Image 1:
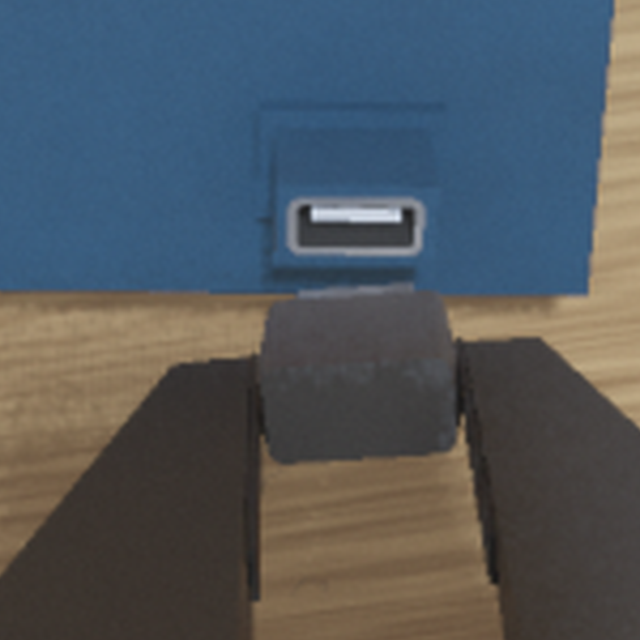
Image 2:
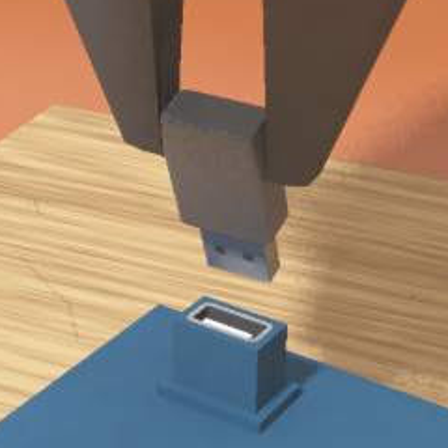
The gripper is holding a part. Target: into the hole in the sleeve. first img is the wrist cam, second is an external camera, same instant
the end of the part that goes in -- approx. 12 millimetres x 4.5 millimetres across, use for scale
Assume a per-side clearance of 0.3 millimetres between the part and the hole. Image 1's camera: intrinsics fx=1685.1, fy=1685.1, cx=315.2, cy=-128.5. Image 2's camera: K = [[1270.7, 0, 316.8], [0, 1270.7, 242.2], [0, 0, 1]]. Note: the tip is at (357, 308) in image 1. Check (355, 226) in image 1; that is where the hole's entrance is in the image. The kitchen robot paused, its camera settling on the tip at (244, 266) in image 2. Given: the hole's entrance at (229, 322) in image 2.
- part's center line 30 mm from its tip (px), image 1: (359, 394)
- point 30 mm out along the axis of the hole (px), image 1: (370, 403)
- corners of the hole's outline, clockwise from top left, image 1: (297, 205), (415, 206), (413, 247), (296, 246)
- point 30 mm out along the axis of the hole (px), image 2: (232, 164)
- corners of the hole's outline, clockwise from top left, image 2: (191, 317), (207, 305), (268, 326), (253, 339)
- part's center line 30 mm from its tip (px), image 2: (218, 137)
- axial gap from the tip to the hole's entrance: 9.2 mm
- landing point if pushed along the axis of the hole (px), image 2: (243, 312)
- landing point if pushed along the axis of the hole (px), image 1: (353, 259)
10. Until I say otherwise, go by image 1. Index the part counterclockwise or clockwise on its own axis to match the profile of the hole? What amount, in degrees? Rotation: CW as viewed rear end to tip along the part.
clockwise, 5°
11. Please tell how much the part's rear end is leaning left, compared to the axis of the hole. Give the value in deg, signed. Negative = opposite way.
1
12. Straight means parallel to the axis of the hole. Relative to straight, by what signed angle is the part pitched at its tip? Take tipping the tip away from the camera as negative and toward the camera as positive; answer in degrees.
-20°
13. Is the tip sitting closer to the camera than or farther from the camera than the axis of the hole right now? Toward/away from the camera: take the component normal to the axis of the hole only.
farther
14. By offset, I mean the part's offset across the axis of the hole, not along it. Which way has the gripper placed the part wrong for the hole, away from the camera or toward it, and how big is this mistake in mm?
Away from the camera, 4.0 mm.
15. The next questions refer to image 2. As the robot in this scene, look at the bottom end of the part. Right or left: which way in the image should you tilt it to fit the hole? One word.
left
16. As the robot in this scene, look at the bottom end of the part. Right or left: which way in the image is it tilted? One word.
right
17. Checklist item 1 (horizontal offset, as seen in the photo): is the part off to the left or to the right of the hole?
Right
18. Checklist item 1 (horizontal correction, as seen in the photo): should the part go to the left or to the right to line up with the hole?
Left
